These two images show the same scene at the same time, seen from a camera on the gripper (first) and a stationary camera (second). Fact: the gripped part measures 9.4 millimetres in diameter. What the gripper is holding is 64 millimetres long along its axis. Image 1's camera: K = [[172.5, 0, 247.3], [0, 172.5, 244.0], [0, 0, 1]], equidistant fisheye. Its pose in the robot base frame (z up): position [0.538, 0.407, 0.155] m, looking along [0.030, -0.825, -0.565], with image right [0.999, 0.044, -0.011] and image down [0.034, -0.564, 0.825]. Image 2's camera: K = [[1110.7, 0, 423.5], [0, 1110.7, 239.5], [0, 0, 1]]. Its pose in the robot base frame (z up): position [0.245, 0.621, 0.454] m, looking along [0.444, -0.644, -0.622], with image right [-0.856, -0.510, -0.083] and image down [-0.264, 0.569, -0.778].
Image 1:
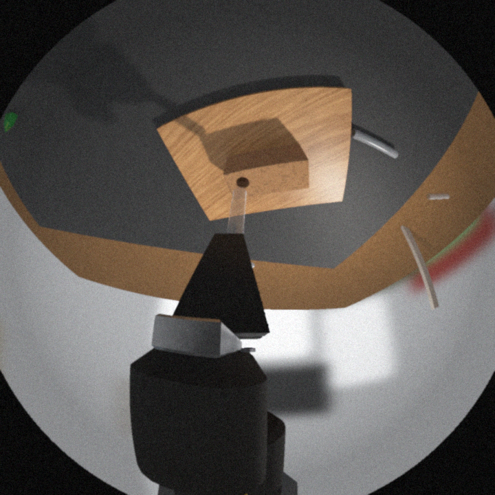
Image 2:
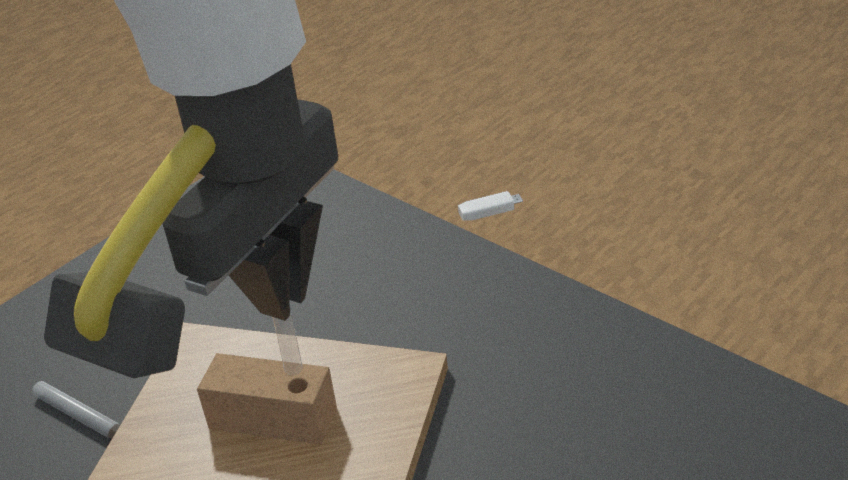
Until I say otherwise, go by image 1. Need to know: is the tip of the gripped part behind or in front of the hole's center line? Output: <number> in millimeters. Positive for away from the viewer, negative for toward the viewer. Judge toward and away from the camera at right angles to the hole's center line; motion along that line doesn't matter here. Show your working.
Image 1: leading end at (239, 191), hole at (242, 182)
Image 2: leading end at (293, 369), hole at (297, 385)
Let g be the gap along the axis, d the offset away from image 1's camera, and s the offset to the right in image 1
s ≈ -1.5 mm
In image 1 it looks 6.7 mm out along the axis: 0.58 g + 0.82 d + 0.01 s = 6.7
In image 2 it looks -0.2 mm across the axis (right is positive): 0.73 d - 0.69 s = -0.2
Solving: g = 14.0 mm, d = -1.7 mm
=> -1.7
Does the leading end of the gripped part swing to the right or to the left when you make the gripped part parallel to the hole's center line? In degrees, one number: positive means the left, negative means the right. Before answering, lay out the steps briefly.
Leading end at (239, 191)
30 mm back along its center line: (236, 222)
If it were straight, that would be at (237, 222)
The difference has a component of 1.5 px to the left
At about 1.67 px/mm, that's 1.5 / 1.67 = 0.9 mm
Its rear end leans asin(0.9 / 30) = 2° that way, so its leading end points to the right
=> 2
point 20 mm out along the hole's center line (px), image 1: (241, 199)
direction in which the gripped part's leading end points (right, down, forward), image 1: [0.04, -0.81, 0.58]
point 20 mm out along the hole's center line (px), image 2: (291, 357)
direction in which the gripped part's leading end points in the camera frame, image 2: [0.07, 0.76, 0.65]
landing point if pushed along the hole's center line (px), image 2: (297, 388)
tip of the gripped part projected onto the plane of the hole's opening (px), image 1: (240, 180)
